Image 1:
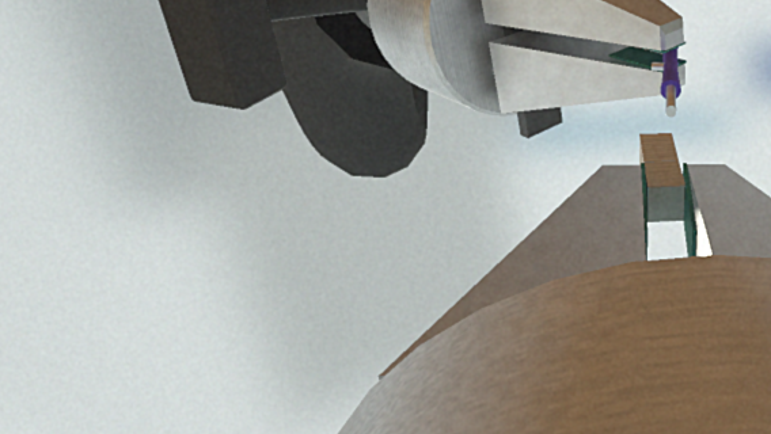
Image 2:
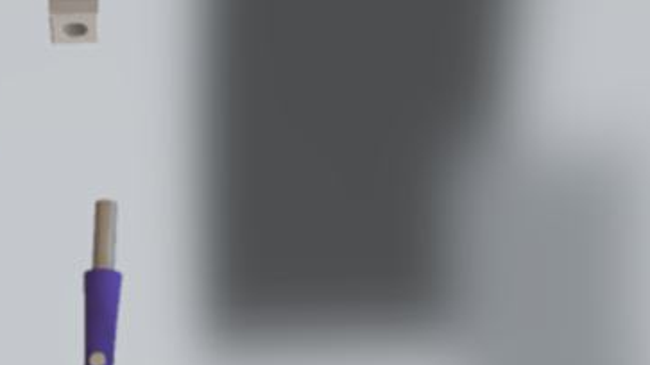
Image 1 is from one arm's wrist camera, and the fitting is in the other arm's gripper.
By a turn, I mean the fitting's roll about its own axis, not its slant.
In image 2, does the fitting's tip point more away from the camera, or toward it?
away
